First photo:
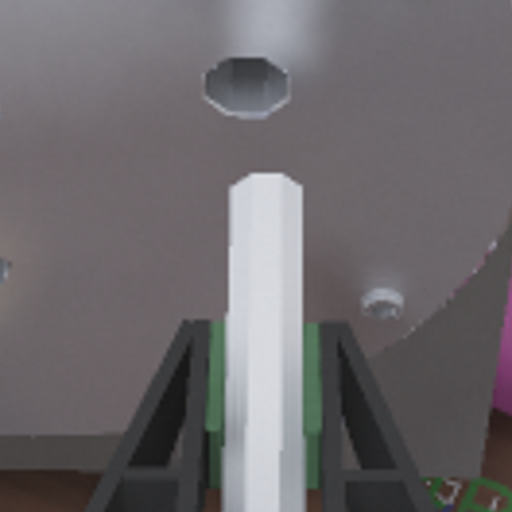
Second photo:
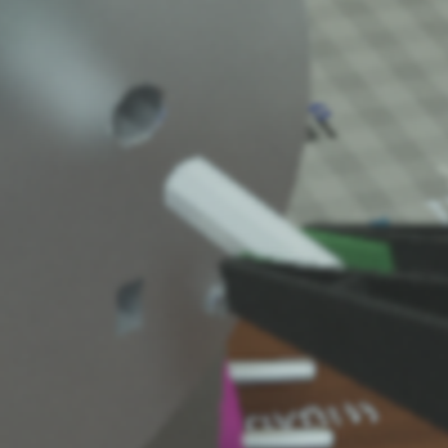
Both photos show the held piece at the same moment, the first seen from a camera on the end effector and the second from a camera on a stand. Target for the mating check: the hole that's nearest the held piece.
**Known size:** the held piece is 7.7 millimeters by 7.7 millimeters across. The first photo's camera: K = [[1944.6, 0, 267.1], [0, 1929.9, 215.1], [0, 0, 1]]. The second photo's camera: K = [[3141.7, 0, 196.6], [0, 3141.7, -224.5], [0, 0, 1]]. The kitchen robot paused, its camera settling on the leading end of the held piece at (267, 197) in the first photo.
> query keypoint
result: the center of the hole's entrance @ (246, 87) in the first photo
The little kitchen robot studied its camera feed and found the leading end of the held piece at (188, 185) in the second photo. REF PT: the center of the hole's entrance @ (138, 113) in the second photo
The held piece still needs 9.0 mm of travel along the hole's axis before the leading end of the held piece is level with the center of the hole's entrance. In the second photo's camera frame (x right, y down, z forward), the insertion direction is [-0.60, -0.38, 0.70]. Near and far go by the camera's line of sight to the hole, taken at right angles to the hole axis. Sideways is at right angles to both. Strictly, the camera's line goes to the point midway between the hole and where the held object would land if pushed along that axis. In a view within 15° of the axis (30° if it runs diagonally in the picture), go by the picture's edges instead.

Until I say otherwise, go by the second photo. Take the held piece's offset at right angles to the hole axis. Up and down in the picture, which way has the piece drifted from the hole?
Down
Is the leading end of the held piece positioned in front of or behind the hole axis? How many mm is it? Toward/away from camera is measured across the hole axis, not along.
7.3 mm behind
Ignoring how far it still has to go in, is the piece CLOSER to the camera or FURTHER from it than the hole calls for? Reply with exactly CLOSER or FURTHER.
FURTHER
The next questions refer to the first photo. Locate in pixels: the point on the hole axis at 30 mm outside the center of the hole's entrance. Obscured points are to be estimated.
(236, 308)
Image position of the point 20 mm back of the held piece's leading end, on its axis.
(265, 345)
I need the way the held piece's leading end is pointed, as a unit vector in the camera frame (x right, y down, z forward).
[0.01, -0.76, 0.65]
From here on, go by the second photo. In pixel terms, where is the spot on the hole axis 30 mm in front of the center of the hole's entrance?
(270, 217)
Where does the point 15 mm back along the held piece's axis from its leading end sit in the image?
(255, 236)
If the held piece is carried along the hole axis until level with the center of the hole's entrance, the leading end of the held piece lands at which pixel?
(150, 154)
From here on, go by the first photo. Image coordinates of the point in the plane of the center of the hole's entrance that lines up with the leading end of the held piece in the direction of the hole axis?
(269, 135)
